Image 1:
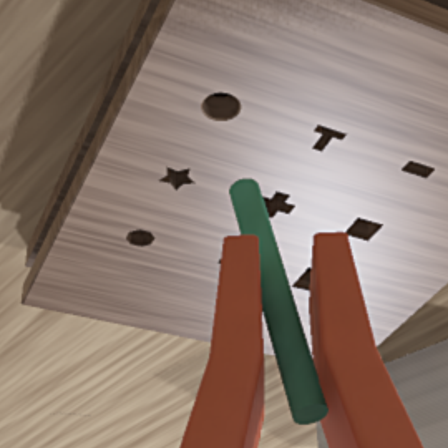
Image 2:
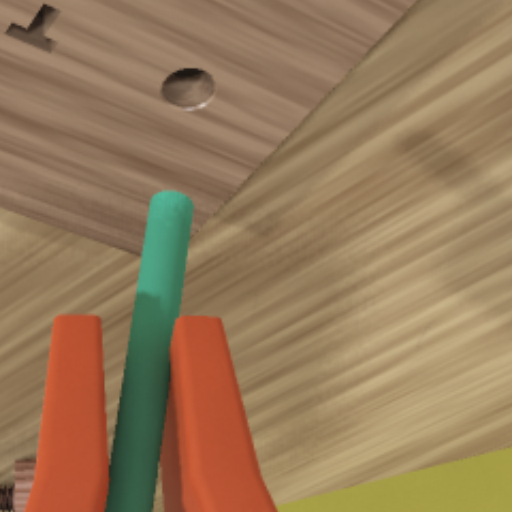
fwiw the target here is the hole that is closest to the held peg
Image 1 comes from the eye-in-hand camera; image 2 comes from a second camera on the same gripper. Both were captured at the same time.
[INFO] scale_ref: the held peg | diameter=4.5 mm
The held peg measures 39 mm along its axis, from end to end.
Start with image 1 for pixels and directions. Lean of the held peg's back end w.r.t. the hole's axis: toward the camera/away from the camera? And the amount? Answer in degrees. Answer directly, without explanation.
Toward, 5°
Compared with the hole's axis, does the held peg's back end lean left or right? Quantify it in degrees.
Right, 10°
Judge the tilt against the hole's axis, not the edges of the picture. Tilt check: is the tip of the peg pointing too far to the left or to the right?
left
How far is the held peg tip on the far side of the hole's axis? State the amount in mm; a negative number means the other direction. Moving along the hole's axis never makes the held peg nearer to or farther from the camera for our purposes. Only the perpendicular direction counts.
-0.1
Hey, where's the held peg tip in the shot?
(244, 189)
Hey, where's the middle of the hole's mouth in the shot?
(221, 107)
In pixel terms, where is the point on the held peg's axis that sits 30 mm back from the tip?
(293, 355)
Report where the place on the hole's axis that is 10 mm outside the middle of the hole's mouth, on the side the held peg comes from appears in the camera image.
(222, 156)
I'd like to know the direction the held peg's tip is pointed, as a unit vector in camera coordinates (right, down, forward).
[-0.24, -0.78, 0.58]
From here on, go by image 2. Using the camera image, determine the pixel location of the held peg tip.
(172, 204)
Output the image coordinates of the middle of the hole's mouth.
(188, 89)
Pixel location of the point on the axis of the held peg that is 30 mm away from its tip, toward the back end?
(133, 467)
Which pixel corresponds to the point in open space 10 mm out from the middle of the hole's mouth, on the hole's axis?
(196, 157)
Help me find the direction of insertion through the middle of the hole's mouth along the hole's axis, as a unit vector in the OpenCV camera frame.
[-0.06, -0.85, 0.53]
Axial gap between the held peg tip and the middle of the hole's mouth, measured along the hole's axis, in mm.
16.5 mm
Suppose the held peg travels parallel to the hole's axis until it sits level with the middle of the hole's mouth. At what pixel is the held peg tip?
(161, 89)
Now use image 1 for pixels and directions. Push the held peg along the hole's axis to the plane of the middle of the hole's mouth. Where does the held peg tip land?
(240, 106)
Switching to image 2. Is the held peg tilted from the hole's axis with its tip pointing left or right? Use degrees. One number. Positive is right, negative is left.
11
